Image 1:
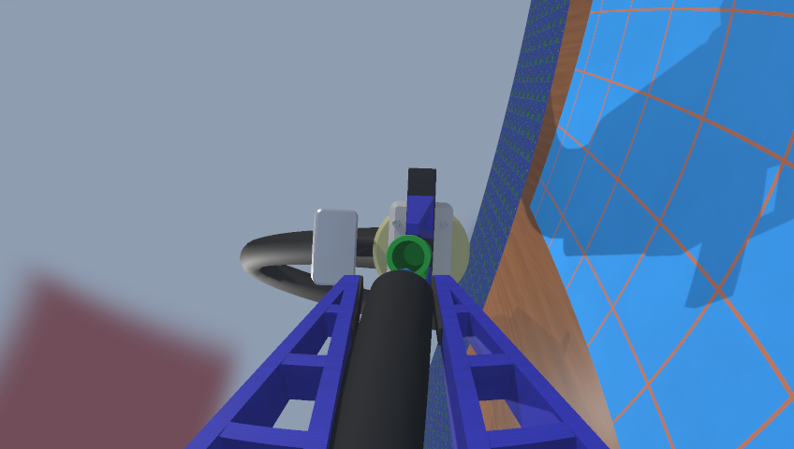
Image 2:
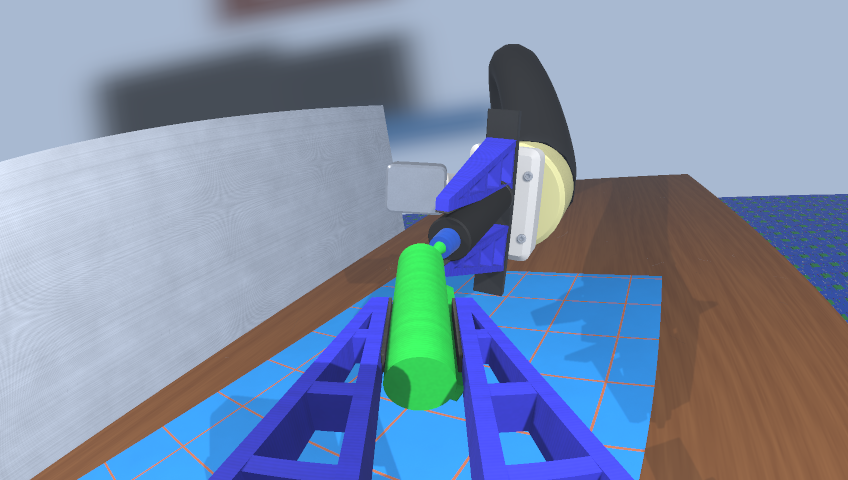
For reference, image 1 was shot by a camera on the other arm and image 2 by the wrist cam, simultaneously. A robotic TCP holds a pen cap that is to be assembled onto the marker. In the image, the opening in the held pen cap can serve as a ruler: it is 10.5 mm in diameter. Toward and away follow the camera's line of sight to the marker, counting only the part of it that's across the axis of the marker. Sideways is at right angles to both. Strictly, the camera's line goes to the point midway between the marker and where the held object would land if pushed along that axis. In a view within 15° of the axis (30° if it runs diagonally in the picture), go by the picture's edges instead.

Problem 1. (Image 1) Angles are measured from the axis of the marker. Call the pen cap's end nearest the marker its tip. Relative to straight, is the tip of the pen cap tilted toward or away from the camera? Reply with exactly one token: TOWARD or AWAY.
TOWARD

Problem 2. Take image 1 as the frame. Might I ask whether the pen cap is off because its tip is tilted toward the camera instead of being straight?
Yes

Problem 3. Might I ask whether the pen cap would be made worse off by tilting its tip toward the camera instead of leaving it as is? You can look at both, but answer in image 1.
Yes
